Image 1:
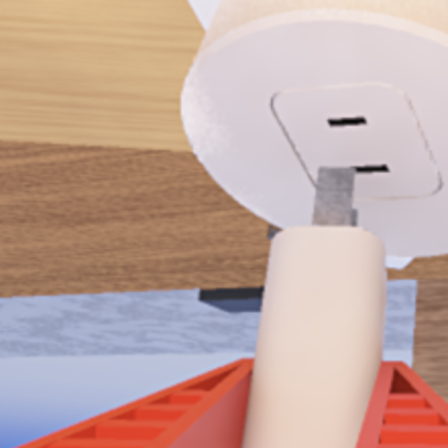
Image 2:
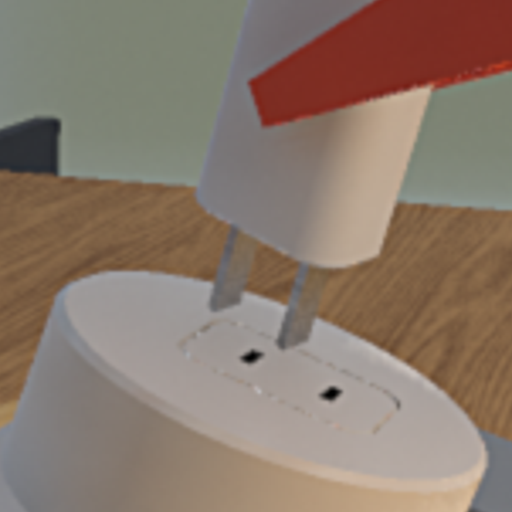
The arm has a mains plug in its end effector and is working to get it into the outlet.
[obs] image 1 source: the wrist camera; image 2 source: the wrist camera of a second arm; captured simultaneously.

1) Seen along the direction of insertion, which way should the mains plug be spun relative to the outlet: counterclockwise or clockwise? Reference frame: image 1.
It should be spun counterclockwise.
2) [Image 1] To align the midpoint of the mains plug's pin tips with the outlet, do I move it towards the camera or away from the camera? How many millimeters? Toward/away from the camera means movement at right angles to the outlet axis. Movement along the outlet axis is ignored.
towards, 10.4 mm
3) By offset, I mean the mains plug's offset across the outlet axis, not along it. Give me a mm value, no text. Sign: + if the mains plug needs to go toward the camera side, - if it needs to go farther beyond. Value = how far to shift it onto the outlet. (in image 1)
10.4
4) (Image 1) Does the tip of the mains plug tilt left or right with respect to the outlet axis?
left
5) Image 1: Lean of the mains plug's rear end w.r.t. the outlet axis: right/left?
right
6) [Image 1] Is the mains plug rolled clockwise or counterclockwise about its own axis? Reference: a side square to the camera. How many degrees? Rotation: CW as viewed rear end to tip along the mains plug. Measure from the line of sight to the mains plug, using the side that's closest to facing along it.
counterclockwise, 6 degrees
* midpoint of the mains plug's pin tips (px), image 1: [339, 189]
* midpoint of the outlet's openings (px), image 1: [358, 146]
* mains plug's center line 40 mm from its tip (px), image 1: [318, 402]
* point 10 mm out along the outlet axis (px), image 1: [347, 191]
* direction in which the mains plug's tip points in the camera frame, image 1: [0.00, -0.75, 0.66]
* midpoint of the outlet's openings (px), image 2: [291, 375]
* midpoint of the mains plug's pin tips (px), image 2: [257, 326]
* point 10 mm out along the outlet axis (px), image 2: [316, 312]
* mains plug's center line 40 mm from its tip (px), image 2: [332, 69]
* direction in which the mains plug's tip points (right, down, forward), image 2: [-0.27, 0.86, 0.43]
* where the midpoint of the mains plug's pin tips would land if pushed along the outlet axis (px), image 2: [251, 341]
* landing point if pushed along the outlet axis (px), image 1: [342, 178]
